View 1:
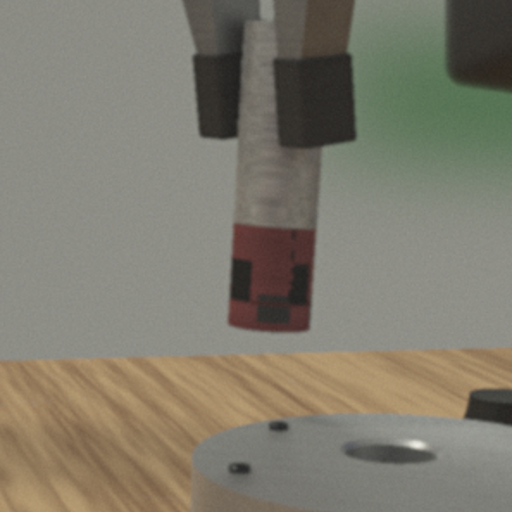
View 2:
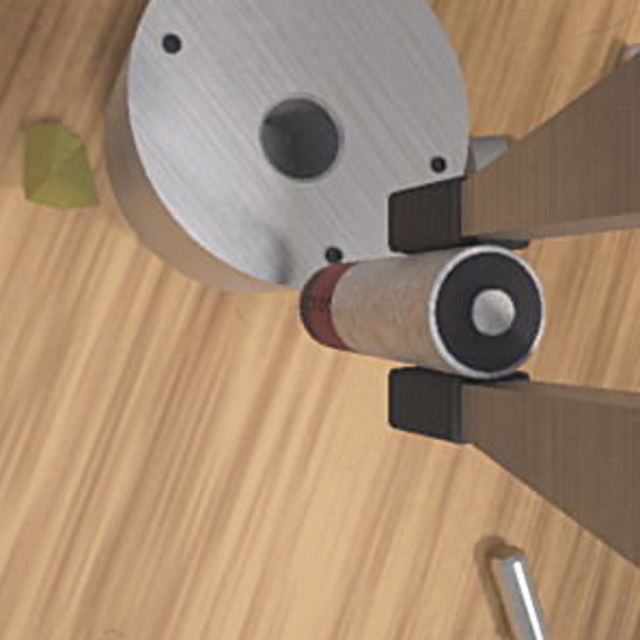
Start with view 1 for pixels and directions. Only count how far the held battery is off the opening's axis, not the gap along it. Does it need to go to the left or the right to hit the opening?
right

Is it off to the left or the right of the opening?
left

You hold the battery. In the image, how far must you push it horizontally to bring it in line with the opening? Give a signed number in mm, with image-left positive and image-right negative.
-27.2 mm

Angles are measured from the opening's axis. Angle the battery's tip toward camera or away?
away

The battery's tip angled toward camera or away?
toward

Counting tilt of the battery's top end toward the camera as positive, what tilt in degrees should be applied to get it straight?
3°

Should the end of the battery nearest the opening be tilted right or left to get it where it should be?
right

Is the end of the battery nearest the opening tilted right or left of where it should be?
left

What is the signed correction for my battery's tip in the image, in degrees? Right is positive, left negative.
2°

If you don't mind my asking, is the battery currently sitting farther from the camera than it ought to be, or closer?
farther

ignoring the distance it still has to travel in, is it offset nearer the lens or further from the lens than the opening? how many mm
further from the lens, 29.3 mm
